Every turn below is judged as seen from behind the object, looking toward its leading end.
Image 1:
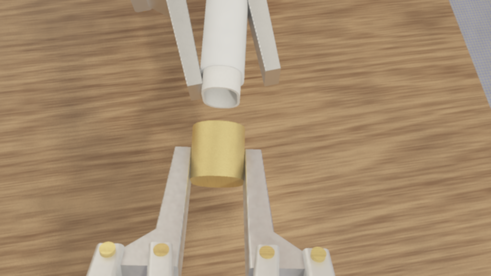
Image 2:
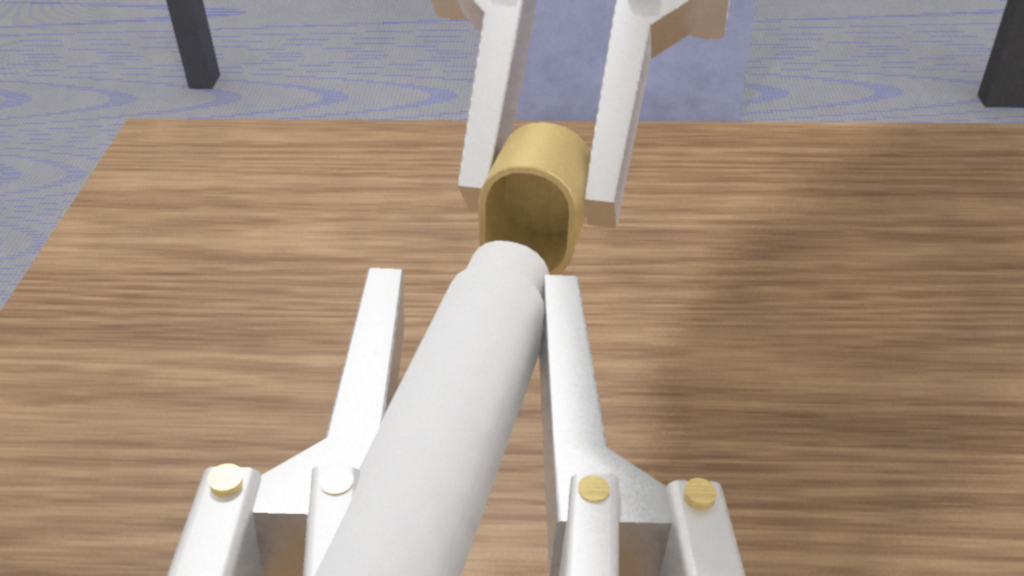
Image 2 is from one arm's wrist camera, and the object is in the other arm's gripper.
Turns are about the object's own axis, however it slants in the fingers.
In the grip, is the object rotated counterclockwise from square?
yes
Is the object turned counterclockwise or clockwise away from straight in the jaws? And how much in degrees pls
1.7° counterclockwise
